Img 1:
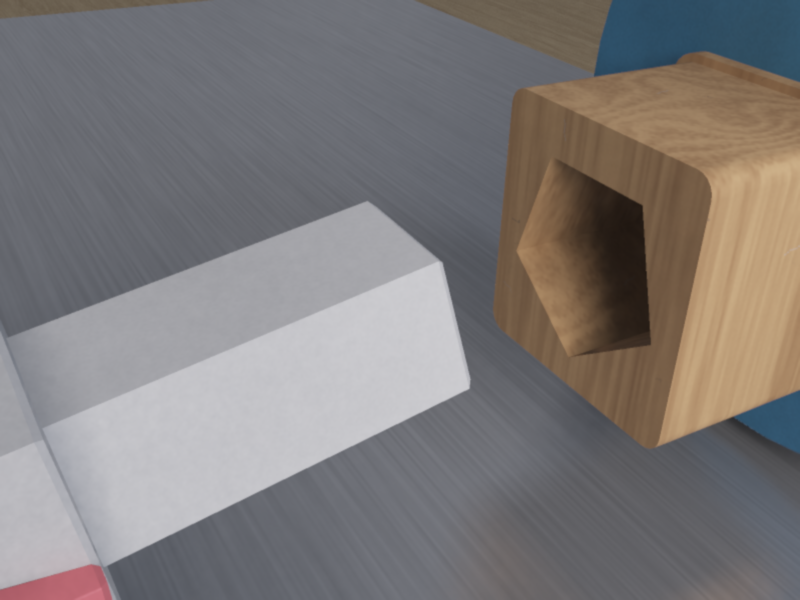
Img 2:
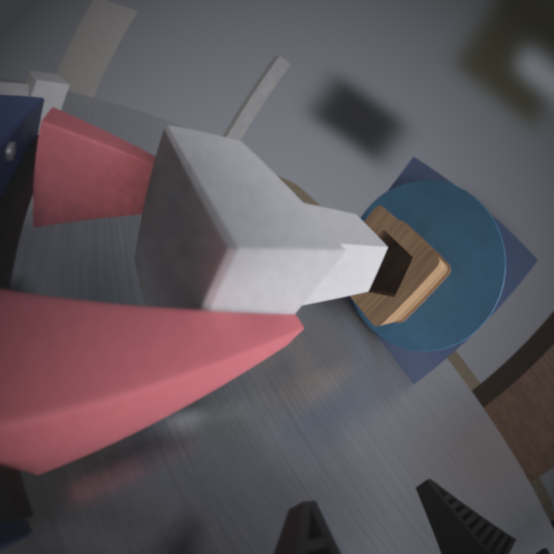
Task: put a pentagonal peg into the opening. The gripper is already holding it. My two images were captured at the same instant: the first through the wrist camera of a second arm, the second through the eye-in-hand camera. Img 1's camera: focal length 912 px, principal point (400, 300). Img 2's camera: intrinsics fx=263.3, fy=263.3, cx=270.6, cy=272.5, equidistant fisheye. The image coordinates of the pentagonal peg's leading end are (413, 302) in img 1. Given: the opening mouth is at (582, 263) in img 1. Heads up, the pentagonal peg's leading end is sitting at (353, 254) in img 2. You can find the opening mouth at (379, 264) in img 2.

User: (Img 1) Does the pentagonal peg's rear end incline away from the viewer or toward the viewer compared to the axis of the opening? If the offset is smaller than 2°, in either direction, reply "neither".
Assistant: away
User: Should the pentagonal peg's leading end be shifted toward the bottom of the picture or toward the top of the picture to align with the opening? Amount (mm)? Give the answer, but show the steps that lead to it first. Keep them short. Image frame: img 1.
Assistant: Leading end at (413, 302), opening at (582, 263)
Gap along the axis ≈ 40.4 mm
Pushed straight in, it lands at (583, 257)
Its miss has a component of 5.9 px toward the top of the picture
Scale that way ≈ 4.85 px/mm
Offset = 5.9 / 4.85 = 1.2 mm
=> 1.2 mm down
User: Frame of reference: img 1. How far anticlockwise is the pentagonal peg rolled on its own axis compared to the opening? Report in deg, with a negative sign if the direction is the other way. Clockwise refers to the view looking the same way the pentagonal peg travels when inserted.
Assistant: -3
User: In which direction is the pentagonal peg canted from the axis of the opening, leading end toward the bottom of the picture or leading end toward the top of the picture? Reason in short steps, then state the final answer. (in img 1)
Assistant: Leading end at (413, 302)
50 mm back along its center line: (158, 413)
If it were straight, that would be at (148, 372)
The difference has a component of 42.6 px toward the bottom of the picture
At about 6.08 px/mm, that's 42.6 / 6.08 = 7.0 mm
Its rear end leans asin(7.0 / 50) = 8° that way, so its leading end points toward the top of the picture
=> up
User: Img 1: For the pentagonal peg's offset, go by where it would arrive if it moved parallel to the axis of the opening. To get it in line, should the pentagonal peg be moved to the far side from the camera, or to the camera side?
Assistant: To the far side from the camera, 0.8 mm.
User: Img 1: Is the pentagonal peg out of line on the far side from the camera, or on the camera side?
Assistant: On the camera side, 0.8 mm.
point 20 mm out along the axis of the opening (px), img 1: (503, 285)
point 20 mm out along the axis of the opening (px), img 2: (367, 261)
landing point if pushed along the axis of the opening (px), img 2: (381, 263)
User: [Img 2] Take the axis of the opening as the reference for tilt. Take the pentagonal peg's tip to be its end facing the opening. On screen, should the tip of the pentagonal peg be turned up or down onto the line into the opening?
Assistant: down
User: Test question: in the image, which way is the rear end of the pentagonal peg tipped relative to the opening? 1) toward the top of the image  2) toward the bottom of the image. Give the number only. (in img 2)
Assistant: 2
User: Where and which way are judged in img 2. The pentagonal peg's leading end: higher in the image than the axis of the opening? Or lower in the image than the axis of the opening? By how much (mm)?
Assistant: 1.3 mm higher
